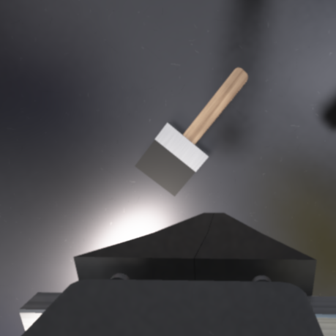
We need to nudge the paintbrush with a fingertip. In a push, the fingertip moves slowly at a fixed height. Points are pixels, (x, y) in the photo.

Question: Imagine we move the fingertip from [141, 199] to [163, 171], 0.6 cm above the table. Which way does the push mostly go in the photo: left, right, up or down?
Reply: up

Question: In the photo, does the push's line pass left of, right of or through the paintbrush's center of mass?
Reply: Through it

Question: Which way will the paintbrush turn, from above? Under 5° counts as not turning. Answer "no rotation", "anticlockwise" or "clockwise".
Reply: no rotation
